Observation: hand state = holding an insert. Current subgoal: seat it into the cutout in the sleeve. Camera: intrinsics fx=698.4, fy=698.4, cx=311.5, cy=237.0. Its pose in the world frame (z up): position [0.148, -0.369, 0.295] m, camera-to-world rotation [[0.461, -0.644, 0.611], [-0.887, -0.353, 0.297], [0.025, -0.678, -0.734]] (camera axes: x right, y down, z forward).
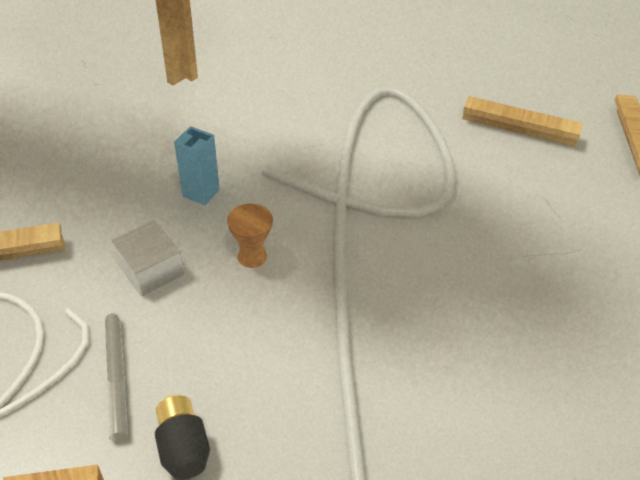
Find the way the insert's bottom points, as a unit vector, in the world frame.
[-0.01, 0.00, -1.00]

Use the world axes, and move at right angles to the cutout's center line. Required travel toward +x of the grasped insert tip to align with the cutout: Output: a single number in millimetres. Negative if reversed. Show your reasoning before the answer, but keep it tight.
Move to the right ≈ 3.6 mm, along [0.63, -0.78, 0.00]
Move further from the camera ≈ -0.2 mm, along [0.78, 0.63, 0.00]
x: 3.6 × 0.63 + -0.2 × 0.78 = 2.1 mm
Final answer: 2.1

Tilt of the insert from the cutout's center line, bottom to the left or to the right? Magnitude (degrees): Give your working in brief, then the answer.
Bottom at (179, 78)
30 mm back along its center line: (173, 26)
If it were straight, that would be at (172, 26)
The difference has a component of 0.4 px to the right
At about 2.07 px/mm, that's 0.4 / 2.07 = 0.2 mm
Its rear end leans asin(0.2 / 30) = 0° that way
Final answer: 0°

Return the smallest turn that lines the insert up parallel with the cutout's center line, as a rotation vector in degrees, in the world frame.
[0, -1, 0]

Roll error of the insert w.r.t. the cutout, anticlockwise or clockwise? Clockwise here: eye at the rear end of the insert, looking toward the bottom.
clockwise

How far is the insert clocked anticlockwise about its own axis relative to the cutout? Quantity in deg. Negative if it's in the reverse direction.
-11

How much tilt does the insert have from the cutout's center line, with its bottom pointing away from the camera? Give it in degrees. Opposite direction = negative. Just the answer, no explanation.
0

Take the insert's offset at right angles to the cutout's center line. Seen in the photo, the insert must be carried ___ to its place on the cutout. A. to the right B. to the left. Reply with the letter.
A

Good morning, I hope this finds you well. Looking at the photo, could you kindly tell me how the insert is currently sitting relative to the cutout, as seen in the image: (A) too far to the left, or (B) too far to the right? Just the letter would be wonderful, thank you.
A

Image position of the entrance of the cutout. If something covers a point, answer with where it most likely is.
(194, 138)

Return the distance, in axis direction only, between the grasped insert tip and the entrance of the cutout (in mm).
40.4
